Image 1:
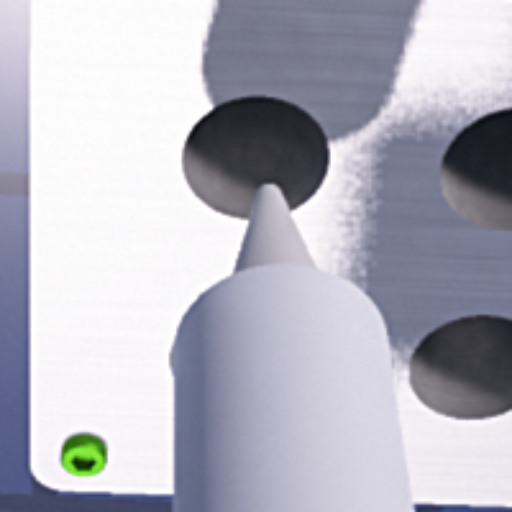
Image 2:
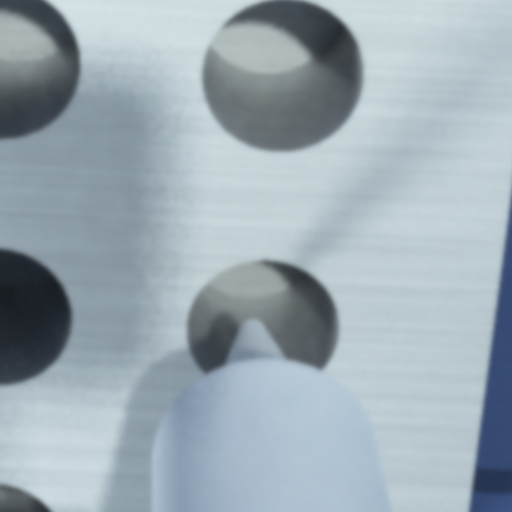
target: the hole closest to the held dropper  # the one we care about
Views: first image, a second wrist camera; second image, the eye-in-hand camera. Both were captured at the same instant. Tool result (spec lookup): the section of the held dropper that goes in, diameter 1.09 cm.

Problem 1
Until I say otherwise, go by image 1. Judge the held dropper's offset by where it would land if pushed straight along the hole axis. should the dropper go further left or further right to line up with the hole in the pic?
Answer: further left
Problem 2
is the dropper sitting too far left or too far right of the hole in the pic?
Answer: too far right
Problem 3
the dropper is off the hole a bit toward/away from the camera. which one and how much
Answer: away, 1.6 mm
